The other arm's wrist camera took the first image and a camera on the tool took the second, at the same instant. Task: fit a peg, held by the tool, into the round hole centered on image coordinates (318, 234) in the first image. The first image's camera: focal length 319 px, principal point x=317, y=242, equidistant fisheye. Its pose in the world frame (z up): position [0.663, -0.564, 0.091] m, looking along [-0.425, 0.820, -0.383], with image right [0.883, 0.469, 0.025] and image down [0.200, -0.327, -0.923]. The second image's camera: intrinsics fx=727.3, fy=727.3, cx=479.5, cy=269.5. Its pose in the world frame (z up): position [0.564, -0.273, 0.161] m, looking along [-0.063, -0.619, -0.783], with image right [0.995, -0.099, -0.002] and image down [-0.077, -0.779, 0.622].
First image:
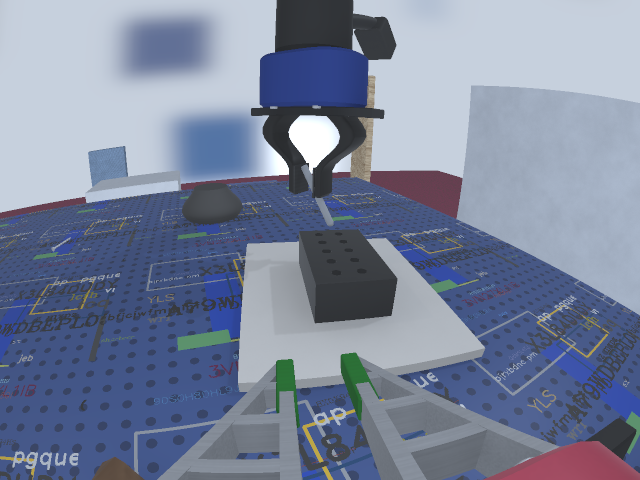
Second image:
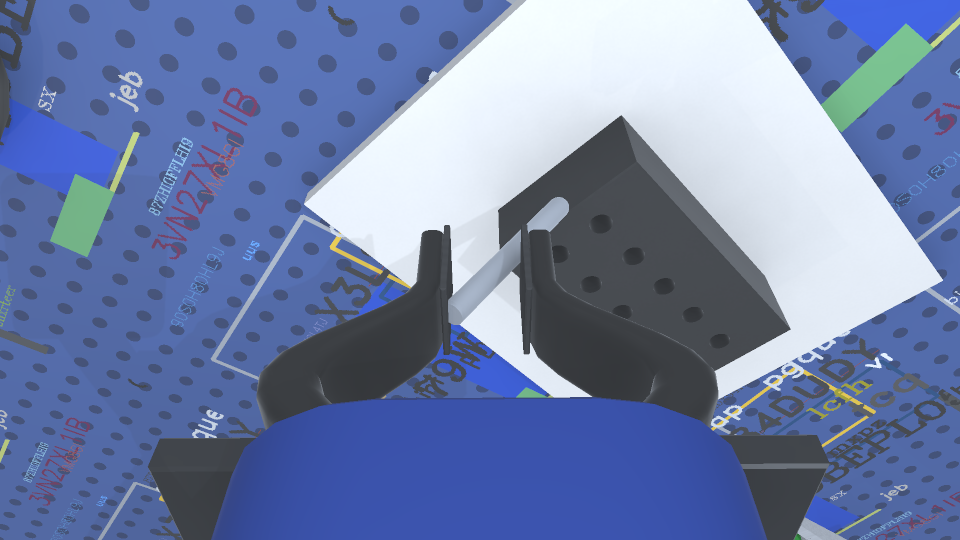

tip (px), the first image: x=331, y=226
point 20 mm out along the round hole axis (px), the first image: x=319, y=206
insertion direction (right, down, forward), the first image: [-0.02, 0.92, 0.38]
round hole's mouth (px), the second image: x=558, y=254
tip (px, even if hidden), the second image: x=563, y=202
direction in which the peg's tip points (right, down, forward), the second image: [0.53, -0.52, 0.67]
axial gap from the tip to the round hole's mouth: 1.4 mm
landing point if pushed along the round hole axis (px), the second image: x=562, y=199
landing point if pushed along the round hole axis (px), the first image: x=331, y=228
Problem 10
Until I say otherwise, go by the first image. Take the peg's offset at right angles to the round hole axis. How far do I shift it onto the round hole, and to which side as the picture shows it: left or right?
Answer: 8.7 mm to the left
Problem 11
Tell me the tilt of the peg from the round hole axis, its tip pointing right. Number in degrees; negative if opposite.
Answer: 27
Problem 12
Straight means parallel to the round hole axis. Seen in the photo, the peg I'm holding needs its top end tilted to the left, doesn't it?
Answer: No
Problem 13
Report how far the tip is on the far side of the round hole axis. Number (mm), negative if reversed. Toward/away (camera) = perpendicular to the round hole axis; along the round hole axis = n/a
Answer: 14.0
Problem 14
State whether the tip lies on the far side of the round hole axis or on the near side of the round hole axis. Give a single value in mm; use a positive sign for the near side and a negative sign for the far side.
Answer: -14.0
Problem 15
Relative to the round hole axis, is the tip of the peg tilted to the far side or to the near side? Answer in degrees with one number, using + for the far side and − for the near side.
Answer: -19
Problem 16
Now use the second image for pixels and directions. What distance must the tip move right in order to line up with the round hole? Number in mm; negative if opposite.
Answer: -3.1
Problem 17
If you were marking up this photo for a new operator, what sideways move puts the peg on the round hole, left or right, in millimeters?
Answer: Left, 3.1 mm
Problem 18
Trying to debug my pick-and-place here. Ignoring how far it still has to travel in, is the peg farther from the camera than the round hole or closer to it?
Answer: Closer
